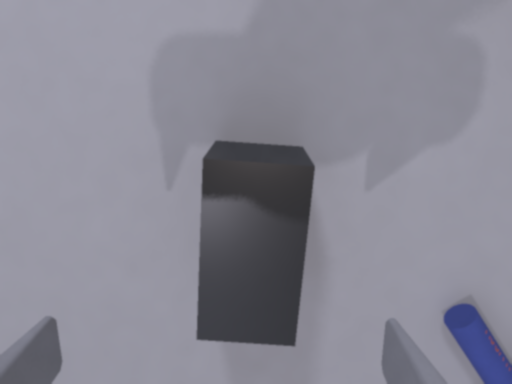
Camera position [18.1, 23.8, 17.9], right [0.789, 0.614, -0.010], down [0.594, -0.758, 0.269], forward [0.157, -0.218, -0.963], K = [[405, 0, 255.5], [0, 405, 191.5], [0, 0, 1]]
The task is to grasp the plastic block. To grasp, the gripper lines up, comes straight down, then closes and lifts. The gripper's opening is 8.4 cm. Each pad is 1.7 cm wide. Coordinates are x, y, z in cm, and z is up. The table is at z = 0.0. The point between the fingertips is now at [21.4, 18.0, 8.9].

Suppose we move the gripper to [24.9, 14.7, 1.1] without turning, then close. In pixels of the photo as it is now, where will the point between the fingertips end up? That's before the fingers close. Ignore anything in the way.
[252, 326]

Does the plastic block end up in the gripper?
No.

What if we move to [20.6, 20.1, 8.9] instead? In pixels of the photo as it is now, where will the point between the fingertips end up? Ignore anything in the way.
[244, 268]

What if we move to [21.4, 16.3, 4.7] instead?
[203, 302]
